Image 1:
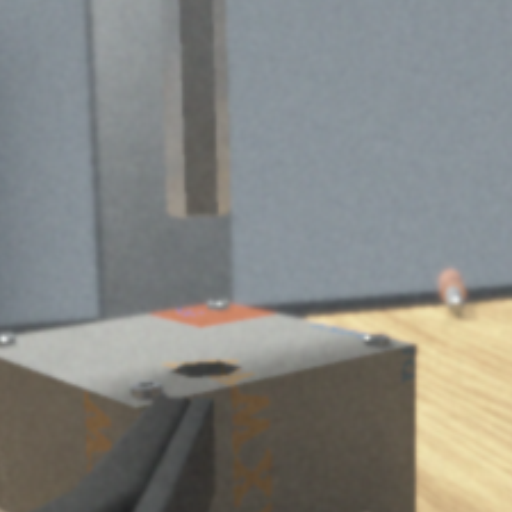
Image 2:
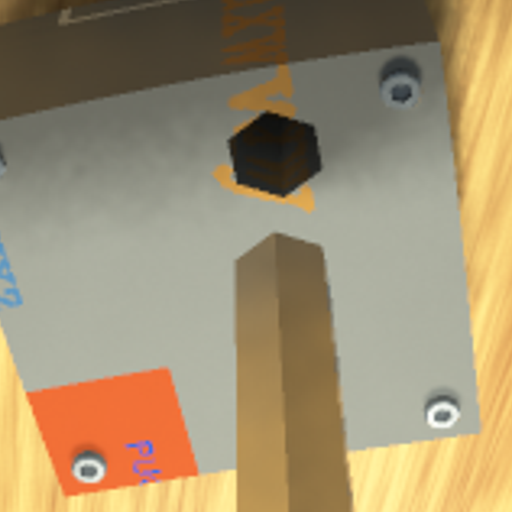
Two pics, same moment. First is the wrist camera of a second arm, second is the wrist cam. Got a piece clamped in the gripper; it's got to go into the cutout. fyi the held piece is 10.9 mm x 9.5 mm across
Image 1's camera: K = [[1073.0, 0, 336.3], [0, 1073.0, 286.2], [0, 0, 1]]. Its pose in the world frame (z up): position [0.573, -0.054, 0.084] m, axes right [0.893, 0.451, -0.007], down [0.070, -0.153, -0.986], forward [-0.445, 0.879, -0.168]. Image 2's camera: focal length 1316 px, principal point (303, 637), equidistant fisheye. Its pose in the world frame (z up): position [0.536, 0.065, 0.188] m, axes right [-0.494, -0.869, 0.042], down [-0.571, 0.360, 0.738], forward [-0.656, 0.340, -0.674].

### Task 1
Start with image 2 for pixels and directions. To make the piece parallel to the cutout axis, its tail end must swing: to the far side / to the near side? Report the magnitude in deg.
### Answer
0 degrees
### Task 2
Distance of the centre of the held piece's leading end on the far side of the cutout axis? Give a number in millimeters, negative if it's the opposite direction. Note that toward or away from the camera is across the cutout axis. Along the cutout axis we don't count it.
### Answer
+0.6
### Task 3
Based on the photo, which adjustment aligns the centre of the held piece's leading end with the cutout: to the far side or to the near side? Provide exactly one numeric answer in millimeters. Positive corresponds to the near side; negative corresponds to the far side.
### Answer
+0.6
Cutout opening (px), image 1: (205, 369)
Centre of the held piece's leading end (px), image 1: (199, 215)
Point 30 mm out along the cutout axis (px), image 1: (201, 199)
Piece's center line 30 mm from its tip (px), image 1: (194, 36)
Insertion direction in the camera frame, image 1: [0.01, 0.99, 0.17]
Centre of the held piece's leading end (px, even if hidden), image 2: (283, 271)
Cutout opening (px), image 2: (275, 155)
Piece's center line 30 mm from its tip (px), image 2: (293, 443)
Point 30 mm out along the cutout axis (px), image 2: (282, 279)
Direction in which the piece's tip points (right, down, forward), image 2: [-0.04, -0.74, 0.67]
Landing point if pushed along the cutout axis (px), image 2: (276, 159)
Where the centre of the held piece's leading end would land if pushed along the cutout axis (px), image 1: (203, 368)
